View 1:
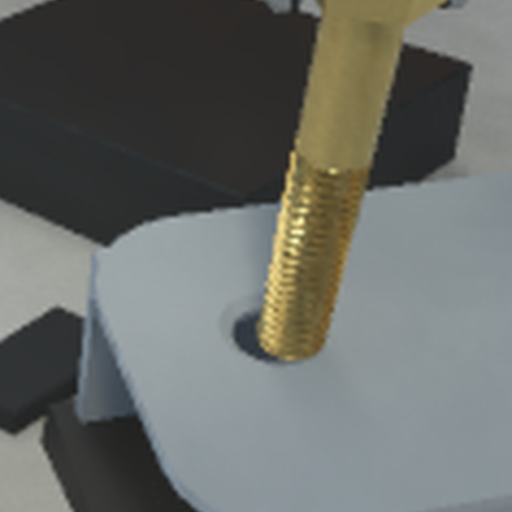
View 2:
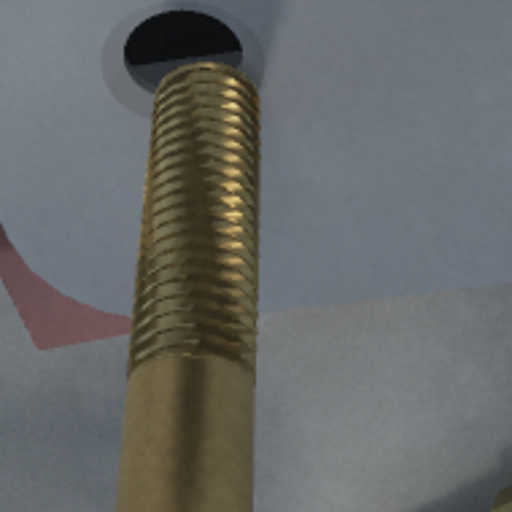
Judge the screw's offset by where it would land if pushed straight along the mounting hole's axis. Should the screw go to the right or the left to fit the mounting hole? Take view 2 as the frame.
It should go to the left.
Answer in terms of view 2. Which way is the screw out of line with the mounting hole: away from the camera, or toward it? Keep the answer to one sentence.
It is out of line away from the camera.
